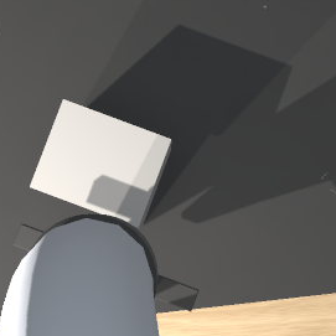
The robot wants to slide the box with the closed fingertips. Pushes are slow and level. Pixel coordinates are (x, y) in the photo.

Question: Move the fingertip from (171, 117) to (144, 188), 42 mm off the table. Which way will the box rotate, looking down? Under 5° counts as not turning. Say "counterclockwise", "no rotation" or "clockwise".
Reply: clockwise
